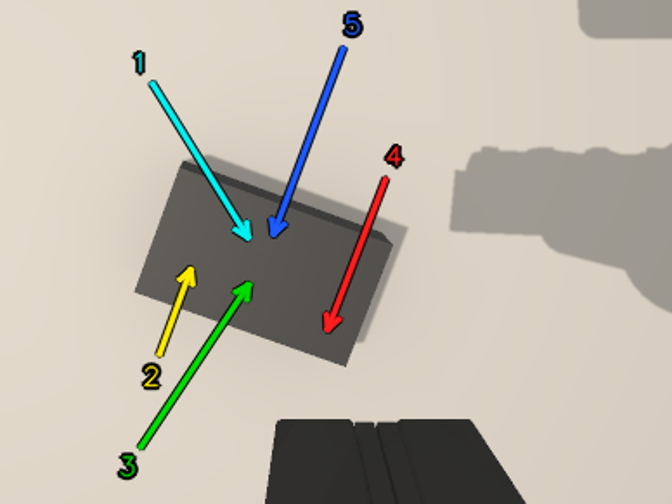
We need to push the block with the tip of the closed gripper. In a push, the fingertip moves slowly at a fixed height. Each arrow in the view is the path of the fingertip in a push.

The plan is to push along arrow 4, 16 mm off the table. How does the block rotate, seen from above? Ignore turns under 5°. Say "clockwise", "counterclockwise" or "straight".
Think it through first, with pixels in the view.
The push goes from [385, 179] to [327, 329].
In the view, it goes mostly down.
The center of mass is at [262, 261].
The push's line passes right of the center of mass.
Pushing down, right of the center of mass, turns it clockwise.
Answer: clockwise
